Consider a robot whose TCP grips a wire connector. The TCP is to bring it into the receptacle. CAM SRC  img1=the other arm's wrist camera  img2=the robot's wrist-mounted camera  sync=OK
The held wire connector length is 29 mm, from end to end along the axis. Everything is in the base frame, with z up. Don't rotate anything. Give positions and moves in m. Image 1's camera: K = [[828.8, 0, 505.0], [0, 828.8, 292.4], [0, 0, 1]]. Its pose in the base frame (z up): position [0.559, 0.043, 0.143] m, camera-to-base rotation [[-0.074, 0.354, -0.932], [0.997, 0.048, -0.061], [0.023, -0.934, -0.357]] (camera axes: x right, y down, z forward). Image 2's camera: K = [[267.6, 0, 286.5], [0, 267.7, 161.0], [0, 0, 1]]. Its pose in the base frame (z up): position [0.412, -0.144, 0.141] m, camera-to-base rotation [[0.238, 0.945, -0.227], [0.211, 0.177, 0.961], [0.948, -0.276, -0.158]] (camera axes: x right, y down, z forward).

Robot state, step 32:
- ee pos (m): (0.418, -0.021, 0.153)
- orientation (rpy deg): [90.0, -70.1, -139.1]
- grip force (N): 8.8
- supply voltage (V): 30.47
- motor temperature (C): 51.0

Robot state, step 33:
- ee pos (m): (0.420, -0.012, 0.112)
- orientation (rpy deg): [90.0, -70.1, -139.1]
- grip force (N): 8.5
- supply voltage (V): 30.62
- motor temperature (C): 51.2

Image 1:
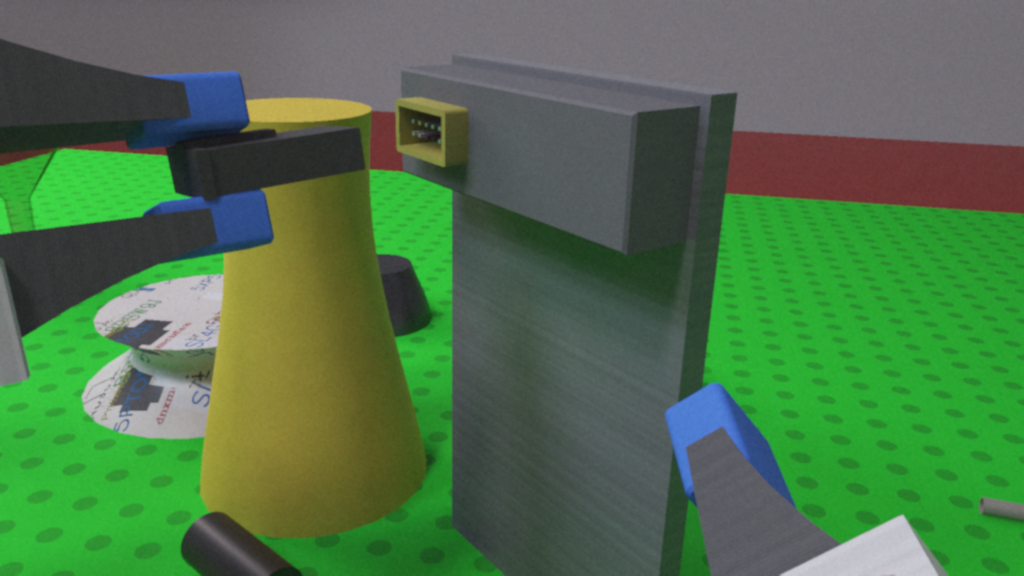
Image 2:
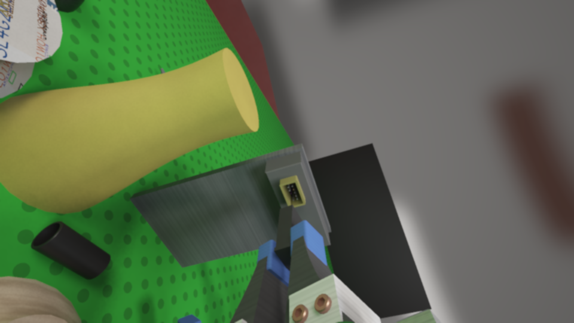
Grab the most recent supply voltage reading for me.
30.62 V
